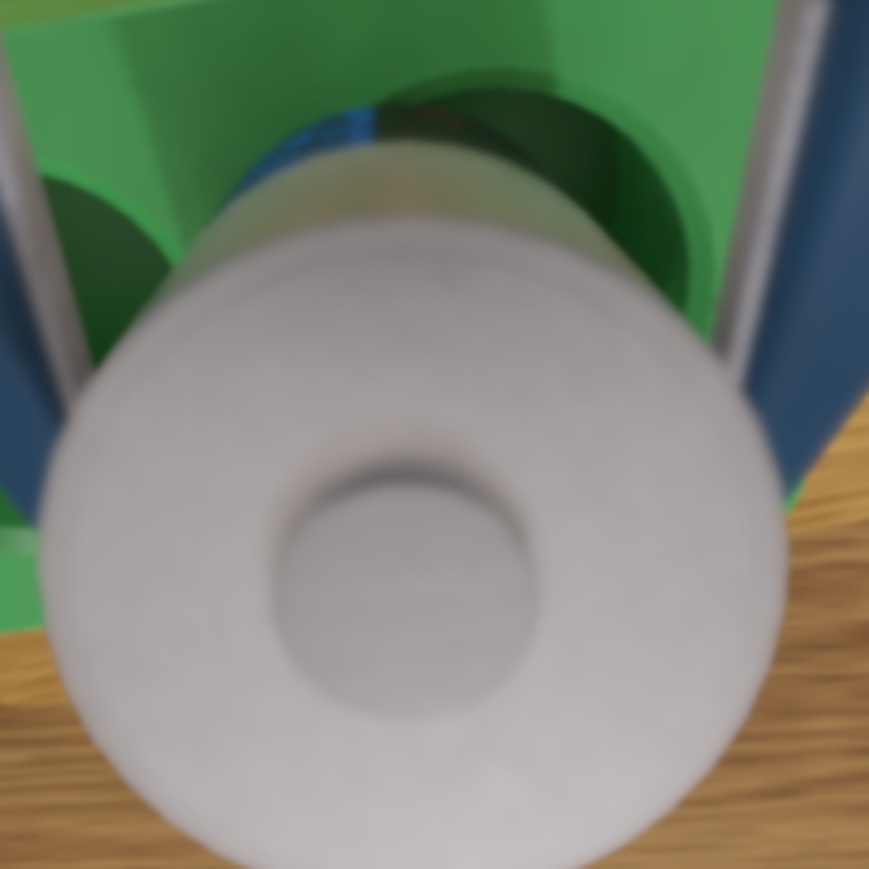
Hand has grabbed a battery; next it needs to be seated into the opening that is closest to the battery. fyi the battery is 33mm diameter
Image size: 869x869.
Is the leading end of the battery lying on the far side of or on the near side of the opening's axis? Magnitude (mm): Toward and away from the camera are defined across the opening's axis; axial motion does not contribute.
Near side, 2.0 mm
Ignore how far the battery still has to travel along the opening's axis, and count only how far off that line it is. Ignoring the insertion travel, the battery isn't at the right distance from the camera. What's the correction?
Move it farther from the camera.
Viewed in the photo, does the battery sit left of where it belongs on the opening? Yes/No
Yes
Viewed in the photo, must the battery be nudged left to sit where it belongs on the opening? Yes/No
No
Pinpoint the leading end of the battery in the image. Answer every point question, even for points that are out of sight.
x=392, y=303
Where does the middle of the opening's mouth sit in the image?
x=487, y=297
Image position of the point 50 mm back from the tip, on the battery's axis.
x=400, y=506
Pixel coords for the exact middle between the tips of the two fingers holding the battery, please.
x=400, y=502
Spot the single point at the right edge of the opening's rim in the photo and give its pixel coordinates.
x=692, y=259
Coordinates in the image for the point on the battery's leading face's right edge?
x=587, y=266
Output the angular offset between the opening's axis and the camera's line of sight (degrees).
18°
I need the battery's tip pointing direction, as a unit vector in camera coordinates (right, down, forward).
[0.08, -0.33, 0.94]
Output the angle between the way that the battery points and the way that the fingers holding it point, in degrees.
59°
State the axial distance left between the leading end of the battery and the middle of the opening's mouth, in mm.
2.8 mm
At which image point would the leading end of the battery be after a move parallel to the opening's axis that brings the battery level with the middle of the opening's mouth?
x=391, y=293
